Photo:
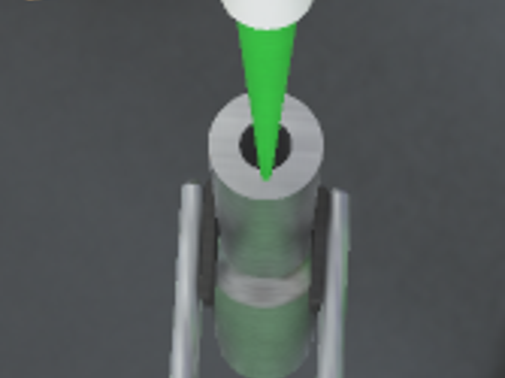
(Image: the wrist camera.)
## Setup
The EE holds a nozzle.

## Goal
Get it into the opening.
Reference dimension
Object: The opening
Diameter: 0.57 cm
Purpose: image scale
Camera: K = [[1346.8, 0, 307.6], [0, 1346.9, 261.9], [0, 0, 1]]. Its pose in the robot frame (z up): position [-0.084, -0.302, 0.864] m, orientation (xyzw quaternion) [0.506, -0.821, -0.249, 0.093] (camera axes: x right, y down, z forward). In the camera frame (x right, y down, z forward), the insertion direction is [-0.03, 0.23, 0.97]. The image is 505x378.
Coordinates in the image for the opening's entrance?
(265, 144)
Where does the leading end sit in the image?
(266, 176)
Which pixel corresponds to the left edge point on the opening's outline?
(239, 144)
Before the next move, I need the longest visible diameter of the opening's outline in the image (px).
53 px
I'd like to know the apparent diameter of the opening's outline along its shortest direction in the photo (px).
50 px
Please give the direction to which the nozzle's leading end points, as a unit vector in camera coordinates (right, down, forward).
[-0.03, 0.32, 0.95]
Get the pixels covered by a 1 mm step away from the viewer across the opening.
9.0
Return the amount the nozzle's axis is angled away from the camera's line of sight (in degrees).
23 deg
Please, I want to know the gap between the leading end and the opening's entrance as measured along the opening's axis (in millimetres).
5.1 mm
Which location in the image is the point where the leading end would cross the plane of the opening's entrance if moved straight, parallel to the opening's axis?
(266, 190)
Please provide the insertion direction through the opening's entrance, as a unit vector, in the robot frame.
[-0.56, 0.42, -0.71]
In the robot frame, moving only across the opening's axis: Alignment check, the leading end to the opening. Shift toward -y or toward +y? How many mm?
-y, 1.4 mm
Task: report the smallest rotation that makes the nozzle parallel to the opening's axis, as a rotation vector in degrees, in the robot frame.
[-3, -5, -1]
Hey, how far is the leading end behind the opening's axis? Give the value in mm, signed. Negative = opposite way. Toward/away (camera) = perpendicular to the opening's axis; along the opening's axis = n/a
-5.1
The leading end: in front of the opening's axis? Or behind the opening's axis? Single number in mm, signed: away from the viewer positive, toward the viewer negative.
-5.1
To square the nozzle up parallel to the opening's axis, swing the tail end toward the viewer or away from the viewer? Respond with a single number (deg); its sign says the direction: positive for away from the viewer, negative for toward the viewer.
-5
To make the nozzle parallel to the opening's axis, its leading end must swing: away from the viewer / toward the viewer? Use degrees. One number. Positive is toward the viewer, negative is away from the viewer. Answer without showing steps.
-5
